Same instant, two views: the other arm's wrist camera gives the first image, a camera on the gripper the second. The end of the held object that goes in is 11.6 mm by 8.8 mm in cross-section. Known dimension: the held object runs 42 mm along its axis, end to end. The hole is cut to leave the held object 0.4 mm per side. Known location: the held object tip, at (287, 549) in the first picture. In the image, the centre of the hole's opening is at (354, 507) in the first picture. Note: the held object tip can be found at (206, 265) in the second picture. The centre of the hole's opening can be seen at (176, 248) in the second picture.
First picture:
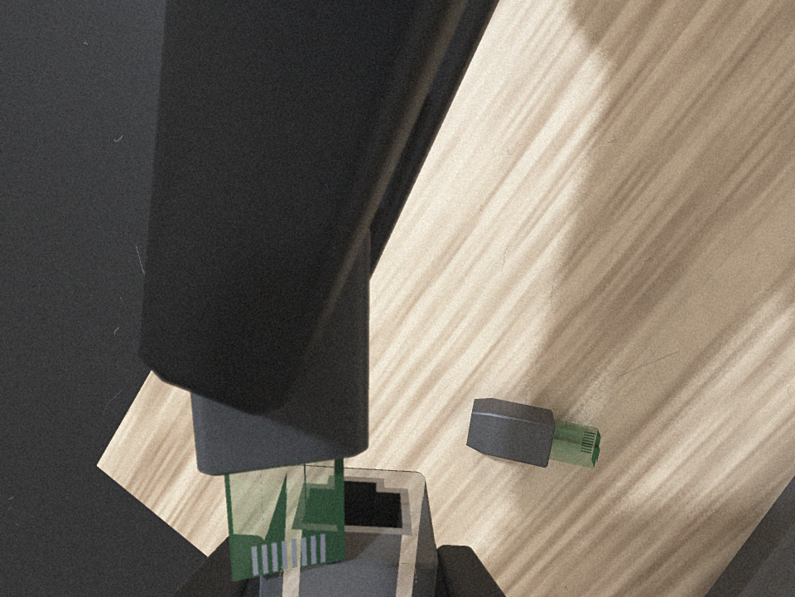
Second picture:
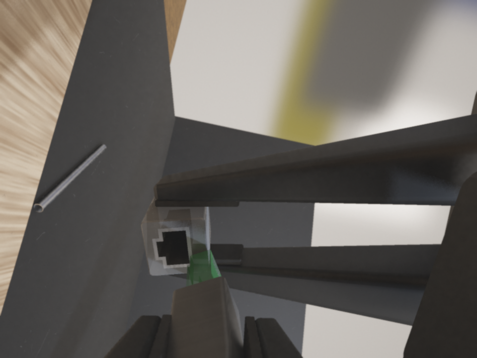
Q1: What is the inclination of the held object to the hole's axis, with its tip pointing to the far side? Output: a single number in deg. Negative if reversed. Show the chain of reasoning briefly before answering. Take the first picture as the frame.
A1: Tip at (287, 549)
10 mm back along its center line: (284, 471)
If it were straight, that would be at (291, 468)
The difference has a component of 2.1 px to the near side
At about 5.29 px/mm, that's 2.1 / 5.29 = 0.4 mm
Its back end leans asin(0.4 / 10) = 2° that way, so its tip points to the far side
Final answer: 2
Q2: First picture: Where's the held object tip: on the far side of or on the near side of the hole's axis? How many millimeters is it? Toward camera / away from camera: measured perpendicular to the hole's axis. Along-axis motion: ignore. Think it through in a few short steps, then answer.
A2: The first picture: tip at (287, 549), hole at (354, 507)
The second picture: tip at (206, 265), hole at (176, 248)
Let g be the gap along the axis, d the offset away from the first picture's camera, and s the offset to the right in the first picture
s ≈ -7.6 mm
In the first picture it looks -4.7 mm out along the axis: 0.82 g + 0.58 d + 0.04 s = -4.7
In the second picture it looks 10.7 mm across the axis (right is positive): -0.93 d - 0.36 s = 10.7
Solving: g = 0.7 mm, d = -8.6 mm
Final answer: near side, 8.6 mm
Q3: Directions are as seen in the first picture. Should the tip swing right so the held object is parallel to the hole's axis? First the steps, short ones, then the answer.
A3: Tip at (287, 549)
10 mm back along its center line: (284, 471)
If it were straight, that would be at (291, 468)
The difference has a component of 6.8 px left
At about 9.52 px/mm, that's 6.8 / 9.52 = 0.7 mm
Its back end leans asin(0.7 / 10) = 4° that way, so its tip points right
Final answer: no
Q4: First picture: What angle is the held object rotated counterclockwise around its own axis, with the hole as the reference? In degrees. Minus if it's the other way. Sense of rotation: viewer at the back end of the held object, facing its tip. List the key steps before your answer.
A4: Across its tip, its midline runs from (233, 559) to (339, 540)
Matched to the hole, that would run from (235, 550) to (340, 549)
So it's rolled about 14° counterclockwise
Final answer: 14
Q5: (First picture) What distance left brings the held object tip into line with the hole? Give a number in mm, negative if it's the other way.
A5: -7.6
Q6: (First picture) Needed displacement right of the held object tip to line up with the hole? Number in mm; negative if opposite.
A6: 7.6
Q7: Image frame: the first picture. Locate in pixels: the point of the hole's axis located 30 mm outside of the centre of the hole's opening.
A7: (371, 280)
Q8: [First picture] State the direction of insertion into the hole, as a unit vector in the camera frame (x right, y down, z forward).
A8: [-0.09, 0.97, 0.22]
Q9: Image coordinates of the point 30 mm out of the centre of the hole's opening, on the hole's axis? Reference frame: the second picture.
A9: (158, 323)
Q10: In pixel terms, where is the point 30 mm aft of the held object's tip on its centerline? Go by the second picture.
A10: (207, 351)
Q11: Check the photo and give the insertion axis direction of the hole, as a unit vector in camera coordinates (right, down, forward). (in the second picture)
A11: [-0.06, -0.35, 0.94]
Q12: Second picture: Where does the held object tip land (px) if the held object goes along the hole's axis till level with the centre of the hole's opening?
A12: (206, 264)
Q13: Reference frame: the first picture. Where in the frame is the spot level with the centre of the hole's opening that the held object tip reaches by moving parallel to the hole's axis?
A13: (287, 554)
